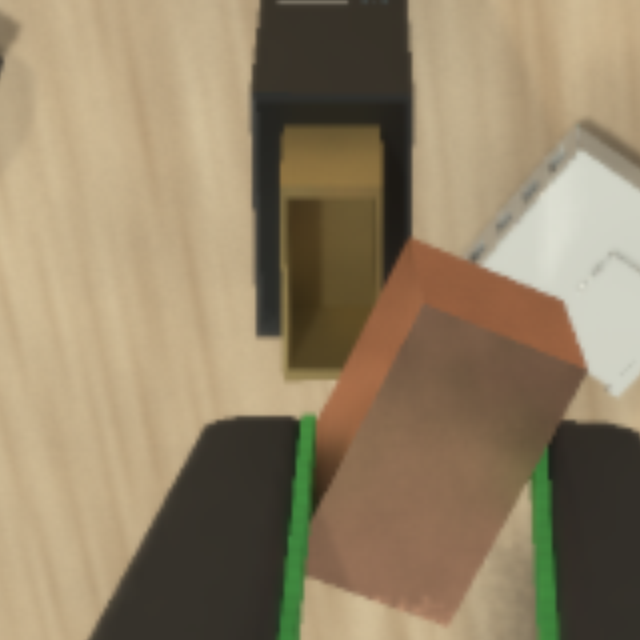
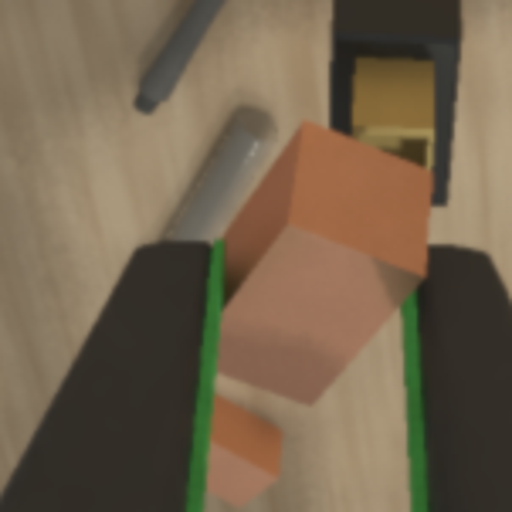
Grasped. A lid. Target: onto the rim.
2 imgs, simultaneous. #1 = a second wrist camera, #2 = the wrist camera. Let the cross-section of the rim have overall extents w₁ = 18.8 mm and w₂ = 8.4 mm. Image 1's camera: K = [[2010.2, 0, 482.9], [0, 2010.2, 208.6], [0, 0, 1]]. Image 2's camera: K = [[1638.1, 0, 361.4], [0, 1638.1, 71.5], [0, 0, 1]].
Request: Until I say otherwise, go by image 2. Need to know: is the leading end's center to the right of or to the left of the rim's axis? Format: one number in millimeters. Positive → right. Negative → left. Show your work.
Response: Leading end at (315, 214), rim at (389, 195)
Gap along the axis ≈ 8.9 mm
Pushed straight on, it lands at (320, 156)
Its miss has a component of 71.2 px left
Scale that way ≈ 9.54 px/mm
Offset = 71.2 / 9.54 = 7.5 mm
So: -7.5
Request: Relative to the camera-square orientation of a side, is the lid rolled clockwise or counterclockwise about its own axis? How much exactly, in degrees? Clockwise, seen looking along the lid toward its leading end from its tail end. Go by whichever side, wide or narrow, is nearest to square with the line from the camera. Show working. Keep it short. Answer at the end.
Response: Across its leading end, its midline runs from (252, 190) to (376, 238)
Square to the camera, that would run from (247, 205) to (383, 224)
So it's rolled about 20° clockwise
So: clockwise, 20°
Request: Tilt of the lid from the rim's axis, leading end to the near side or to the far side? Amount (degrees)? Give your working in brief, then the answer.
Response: If it were straight, the lid would be seen about 43° from end-on
It's seen about 49° from end-on
Its tail end leans 49 - 43 = 6° to the far side, so its leading end points to the near side
So: near side, 6°
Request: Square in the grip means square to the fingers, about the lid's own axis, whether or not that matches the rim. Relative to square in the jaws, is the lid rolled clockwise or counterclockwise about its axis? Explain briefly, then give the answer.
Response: Across its leading end, its midline runs from (252, 190) to (376, 238)
Square in the fingers, that would run from (247, 209) to (383, 220)
So it's rolled about 25° clockwise
So: clockwise
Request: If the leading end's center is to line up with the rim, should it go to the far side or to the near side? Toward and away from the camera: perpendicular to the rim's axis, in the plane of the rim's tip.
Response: far side
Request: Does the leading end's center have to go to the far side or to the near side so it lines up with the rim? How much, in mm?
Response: far side, 4.9 mm
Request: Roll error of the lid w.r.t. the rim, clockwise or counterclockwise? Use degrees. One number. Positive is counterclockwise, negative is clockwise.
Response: -25
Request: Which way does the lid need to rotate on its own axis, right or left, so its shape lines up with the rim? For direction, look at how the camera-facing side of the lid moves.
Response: left
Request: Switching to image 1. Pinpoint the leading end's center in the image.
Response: (421, 392)
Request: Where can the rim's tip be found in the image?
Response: (331, 285)
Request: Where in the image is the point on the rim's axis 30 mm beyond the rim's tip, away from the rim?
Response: (327, 494)
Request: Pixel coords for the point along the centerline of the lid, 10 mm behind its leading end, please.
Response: (432, 450)
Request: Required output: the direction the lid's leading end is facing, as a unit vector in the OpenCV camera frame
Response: [-0.11, -0.36, 0.93]
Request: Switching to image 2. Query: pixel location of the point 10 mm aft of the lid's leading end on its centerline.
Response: (304, 294)
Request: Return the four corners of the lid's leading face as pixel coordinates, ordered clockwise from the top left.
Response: (304, 116), (433, 169), (325, 302), (206, 257)
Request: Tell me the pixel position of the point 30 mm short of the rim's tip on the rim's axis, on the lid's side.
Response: (382, 417)
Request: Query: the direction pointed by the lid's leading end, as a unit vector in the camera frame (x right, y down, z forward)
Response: [0.09, -0.69, 0.72]
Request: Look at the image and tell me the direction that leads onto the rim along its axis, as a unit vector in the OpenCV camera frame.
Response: [0.03, -0.61, 0.79]
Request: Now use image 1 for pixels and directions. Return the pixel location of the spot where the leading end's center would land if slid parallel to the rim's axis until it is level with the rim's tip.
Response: (418, 336)
